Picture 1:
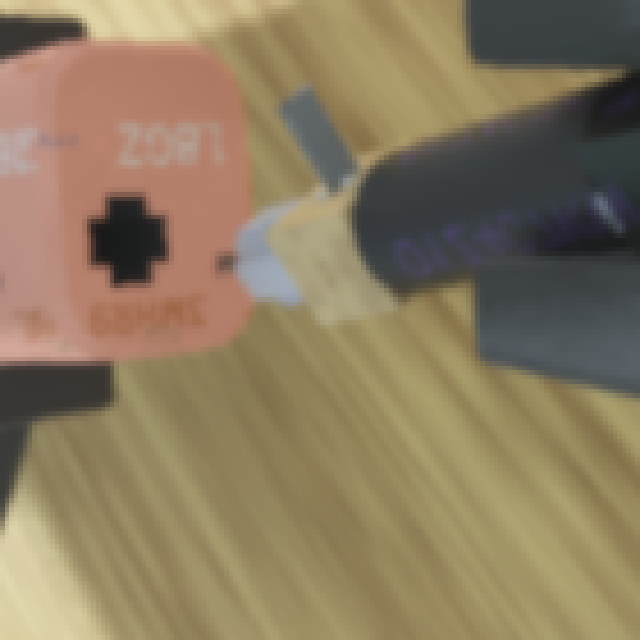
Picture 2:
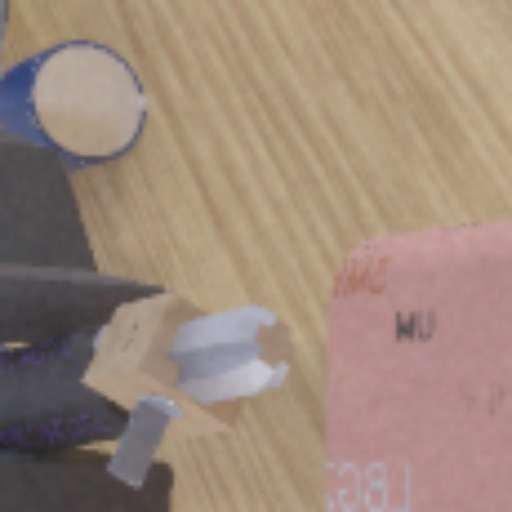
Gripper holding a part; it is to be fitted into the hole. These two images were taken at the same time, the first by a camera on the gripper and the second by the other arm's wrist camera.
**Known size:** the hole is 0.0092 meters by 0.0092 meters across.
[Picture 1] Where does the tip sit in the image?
[256, 263]
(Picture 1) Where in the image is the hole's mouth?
[128, 240]
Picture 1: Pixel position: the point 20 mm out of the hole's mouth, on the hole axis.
[249, 226]
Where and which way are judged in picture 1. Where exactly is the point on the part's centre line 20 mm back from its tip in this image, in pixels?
[395, 224]
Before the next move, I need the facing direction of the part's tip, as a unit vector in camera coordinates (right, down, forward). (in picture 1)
[-0.66, 0.19, 0.72]
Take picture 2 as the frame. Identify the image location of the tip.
[275, 343]
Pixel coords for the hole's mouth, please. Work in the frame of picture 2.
[397, 373]
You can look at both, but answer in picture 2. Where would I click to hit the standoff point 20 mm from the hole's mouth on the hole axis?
[263, 378]
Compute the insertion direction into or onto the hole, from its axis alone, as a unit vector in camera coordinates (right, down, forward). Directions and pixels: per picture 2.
[0.74, 0.00, -0.67]
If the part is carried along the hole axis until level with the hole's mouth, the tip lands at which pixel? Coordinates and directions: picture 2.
[406, 336]
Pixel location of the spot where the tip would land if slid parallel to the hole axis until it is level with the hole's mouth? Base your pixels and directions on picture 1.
[139, 272]
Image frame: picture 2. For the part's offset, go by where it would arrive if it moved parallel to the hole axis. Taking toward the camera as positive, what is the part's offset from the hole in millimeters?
-1.2 mm
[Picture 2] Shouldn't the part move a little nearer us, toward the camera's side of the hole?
Yes
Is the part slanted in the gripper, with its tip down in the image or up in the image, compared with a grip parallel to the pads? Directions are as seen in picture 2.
Up
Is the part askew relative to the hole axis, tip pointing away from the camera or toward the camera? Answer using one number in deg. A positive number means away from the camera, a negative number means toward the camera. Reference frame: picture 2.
2
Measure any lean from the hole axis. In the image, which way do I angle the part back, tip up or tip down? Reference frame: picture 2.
Tip down
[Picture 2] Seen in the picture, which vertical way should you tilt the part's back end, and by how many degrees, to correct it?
Up, 6°
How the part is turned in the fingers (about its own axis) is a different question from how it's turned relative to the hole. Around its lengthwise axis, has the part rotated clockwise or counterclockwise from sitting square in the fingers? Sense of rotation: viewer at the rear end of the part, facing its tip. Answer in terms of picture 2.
Counterclockwise
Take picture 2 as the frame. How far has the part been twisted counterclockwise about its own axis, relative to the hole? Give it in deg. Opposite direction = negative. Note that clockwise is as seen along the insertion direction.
30
